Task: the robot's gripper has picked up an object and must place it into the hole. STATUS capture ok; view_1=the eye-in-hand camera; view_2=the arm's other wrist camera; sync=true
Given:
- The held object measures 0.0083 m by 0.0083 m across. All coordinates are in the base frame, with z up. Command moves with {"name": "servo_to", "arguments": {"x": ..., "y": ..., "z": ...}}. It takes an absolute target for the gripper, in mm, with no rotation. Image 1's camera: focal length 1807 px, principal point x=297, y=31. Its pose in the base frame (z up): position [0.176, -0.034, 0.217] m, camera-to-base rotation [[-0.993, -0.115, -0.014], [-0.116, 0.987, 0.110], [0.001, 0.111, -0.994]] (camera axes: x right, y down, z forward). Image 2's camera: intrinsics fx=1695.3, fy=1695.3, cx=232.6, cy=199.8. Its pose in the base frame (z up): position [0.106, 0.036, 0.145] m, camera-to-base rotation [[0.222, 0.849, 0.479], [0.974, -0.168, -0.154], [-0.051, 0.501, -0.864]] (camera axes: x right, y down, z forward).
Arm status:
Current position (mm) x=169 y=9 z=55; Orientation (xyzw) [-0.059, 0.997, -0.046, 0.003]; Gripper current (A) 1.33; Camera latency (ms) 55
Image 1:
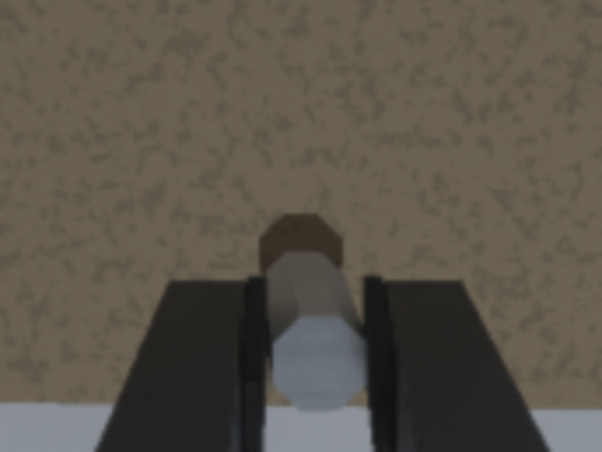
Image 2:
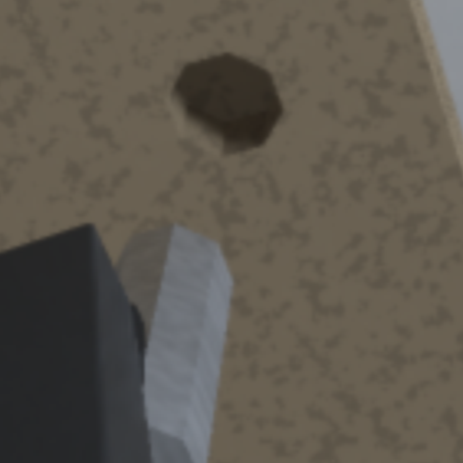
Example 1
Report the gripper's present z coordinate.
55 mm
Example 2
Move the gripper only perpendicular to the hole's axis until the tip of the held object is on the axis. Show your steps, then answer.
Now at x=169 y=9 z=55
Move by x=0 y=2 z=0
x: 169 + 0 = 169
y: 9 + 2 = 11
z: 55 + 0 = 55
Answer: {"name": "servo_to", "arguments": {"x": 169, "y": 11, "z": 55}}
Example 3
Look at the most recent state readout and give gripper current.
1.33 A
